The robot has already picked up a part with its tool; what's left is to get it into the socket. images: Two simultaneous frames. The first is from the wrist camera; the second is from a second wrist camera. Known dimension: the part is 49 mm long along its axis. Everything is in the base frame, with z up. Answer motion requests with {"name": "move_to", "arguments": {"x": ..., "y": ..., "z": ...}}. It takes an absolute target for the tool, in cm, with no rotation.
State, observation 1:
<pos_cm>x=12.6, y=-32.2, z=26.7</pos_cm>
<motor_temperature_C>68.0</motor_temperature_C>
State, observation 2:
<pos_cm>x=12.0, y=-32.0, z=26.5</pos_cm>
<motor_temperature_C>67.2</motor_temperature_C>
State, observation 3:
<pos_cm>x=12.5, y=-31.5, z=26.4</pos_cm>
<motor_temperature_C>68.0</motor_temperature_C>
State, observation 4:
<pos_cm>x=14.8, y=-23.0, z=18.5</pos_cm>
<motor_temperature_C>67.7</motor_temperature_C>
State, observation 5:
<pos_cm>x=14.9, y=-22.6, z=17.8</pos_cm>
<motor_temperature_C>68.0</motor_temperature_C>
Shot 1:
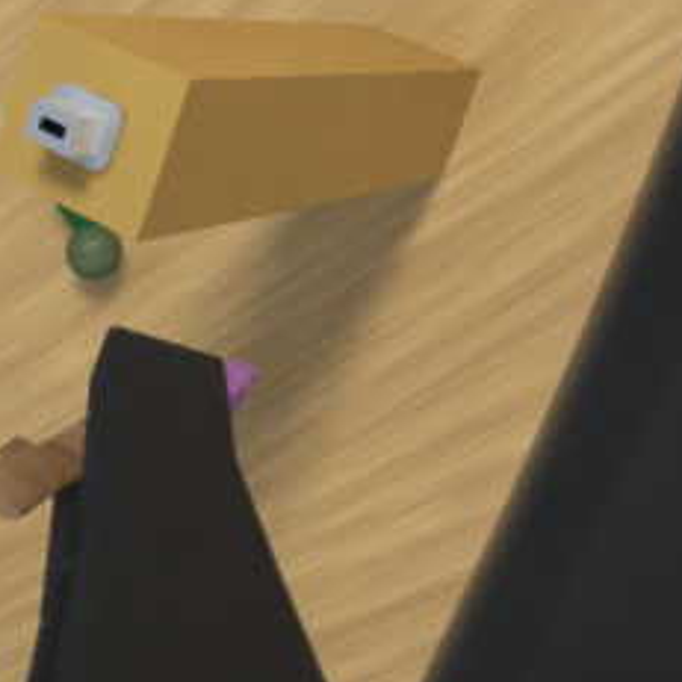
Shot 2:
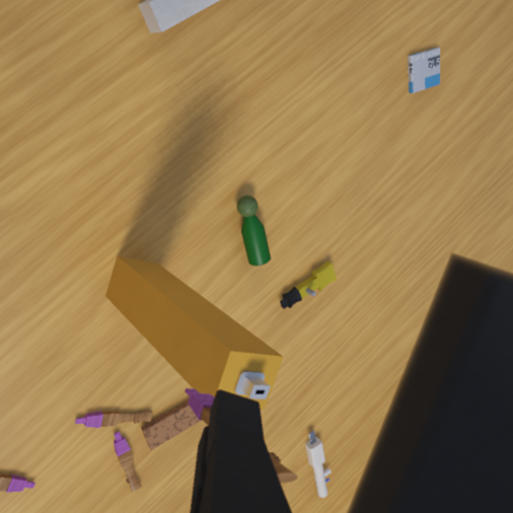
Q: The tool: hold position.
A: {"name": "move_to", "arguments": {"x": 14.9, "y": -22.6, "z": 17.8}}
